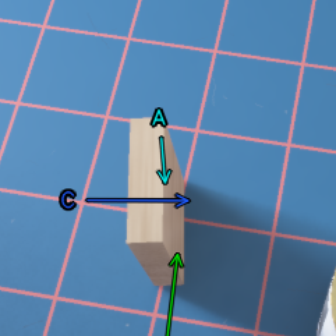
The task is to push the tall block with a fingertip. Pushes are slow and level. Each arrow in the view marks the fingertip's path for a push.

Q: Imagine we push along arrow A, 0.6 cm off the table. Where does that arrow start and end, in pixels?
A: From [161, 137] to [165, 182]

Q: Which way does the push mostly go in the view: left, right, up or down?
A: down

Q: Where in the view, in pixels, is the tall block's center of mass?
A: [159, 207]

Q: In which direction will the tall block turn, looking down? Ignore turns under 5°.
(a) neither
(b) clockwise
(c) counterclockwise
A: a
